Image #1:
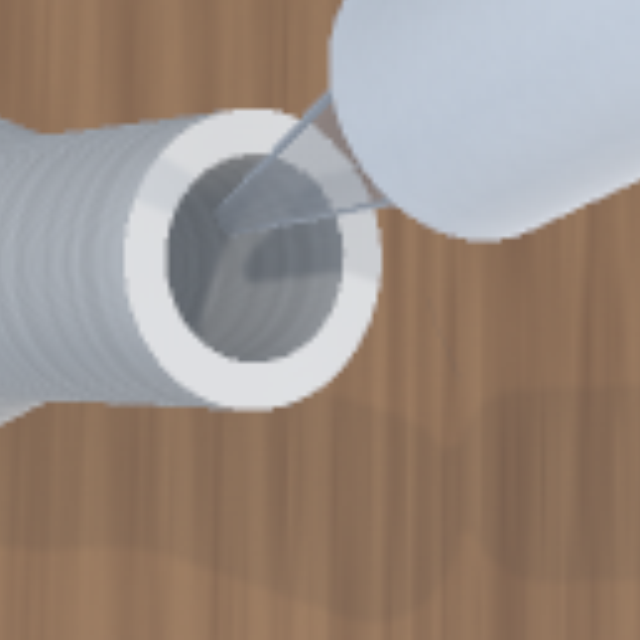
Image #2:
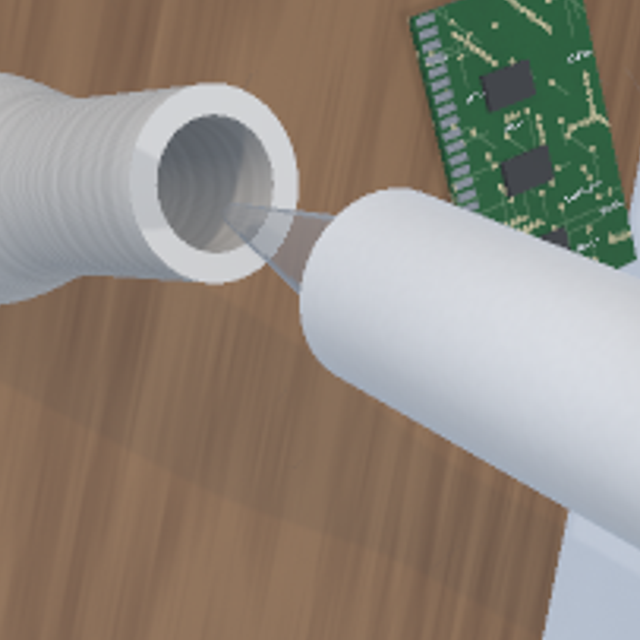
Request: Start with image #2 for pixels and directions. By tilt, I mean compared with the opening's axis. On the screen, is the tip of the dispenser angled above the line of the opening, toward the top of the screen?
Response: Yes

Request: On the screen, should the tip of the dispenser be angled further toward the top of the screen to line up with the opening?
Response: No

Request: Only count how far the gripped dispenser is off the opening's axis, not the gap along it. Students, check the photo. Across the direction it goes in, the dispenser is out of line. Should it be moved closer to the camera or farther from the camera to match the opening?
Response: Closer

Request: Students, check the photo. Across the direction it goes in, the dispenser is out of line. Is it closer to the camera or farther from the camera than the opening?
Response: Farther

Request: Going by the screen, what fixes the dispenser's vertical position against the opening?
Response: Bring it higher

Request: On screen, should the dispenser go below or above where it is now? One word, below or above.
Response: above
